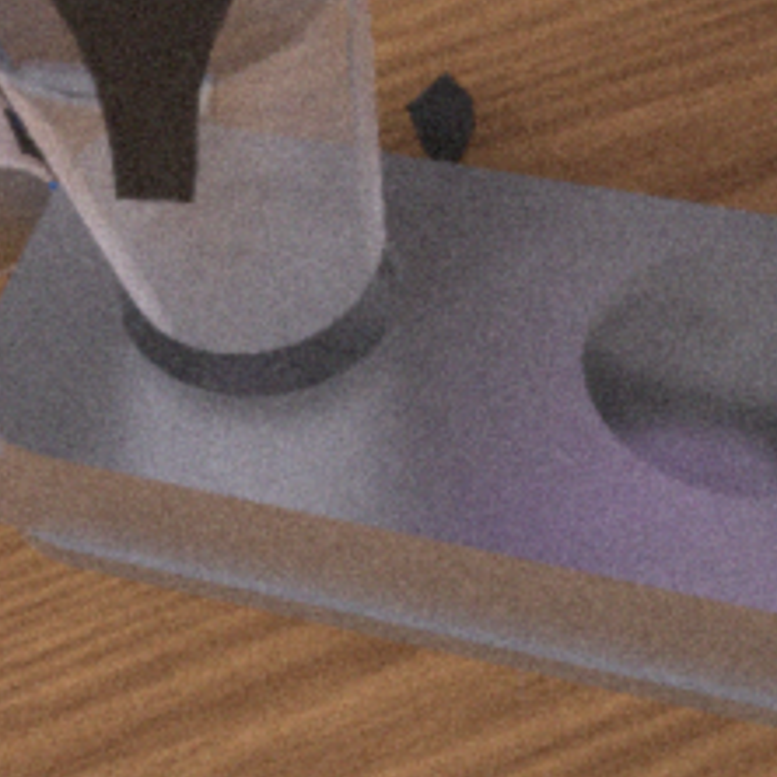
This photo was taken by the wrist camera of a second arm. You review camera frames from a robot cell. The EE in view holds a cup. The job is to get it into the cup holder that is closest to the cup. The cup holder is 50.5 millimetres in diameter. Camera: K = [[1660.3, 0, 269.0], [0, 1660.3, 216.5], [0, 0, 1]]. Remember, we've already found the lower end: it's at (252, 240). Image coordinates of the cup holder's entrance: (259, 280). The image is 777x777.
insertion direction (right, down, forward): [0.06, 0.67, 0.74]
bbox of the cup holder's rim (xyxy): [116, 177, 401, 395]
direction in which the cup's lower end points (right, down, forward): [0.17, 0.58, 0.79]
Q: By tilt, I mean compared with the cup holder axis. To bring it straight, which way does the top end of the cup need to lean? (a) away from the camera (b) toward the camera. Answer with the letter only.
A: a
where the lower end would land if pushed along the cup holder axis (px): (256, 285)
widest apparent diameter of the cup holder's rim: 286 px
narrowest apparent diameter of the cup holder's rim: 218 px
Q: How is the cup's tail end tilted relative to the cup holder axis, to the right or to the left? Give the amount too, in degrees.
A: 7 degrees left
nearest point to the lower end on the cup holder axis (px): (254, 235)
